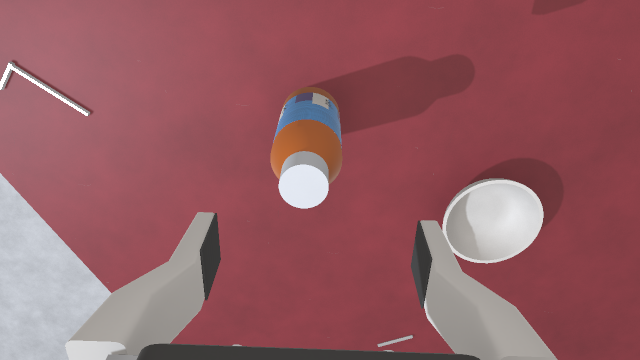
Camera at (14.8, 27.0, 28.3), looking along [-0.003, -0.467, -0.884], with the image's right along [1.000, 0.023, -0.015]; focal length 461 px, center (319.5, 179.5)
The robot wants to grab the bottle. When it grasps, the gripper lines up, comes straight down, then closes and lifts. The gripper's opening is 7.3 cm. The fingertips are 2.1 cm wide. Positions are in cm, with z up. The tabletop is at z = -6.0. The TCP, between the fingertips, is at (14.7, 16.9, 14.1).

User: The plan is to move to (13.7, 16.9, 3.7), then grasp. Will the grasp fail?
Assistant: Yes.

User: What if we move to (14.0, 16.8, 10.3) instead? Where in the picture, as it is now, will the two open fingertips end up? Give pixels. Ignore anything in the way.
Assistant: (220, 189) and (383, 195)

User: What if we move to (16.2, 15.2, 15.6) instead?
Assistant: (255, 300) and (457, 307)
